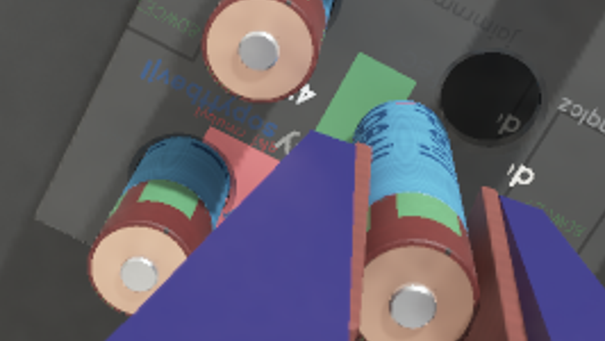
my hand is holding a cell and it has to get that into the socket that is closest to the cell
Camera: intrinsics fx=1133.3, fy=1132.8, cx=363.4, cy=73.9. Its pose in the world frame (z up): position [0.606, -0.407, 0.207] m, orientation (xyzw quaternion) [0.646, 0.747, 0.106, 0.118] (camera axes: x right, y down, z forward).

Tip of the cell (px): [400, 145]
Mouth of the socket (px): [490, 102]
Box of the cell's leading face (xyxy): [352, 99, 448, 190]
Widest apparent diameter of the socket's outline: 102 px
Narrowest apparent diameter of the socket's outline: 95 px
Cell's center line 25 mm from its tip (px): [405, 211]
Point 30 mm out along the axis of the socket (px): [507, 184]
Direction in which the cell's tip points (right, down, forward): [0.01, -0.27, 0.96]
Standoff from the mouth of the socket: 3.1 mm
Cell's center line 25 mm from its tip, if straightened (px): [398, 218]
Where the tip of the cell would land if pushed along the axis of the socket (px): [400, 137]
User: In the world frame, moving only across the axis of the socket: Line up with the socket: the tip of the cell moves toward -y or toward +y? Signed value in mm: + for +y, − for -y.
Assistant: +12.4
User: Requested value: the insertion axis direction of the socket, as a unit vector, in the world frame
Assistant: [0.00, 0.00, -1.00]
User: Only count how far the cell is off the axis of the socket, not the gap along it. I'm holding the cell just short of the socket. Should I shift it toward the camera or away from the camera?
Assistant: I should shift it toward the camera.
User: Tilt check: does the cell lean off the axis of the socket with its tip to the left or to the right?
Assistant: Left
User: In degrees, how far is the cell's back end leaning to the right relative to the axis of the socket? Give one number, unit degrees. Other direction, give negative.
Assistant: +2
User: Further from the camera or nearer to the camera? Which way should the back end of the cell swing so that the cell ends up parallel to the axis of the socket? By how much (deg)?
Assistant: 2° further
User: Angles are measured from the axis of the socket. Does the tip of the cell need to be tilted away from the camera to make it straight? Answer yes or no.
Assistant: no
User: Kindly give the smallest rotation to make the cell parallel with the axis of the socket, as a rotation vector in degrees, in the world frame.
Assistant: [2, 3, 0]
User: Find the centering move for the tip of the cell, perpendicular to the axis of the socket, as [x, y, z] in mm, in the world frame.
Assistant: [-7.6, 12.4, 0.0]
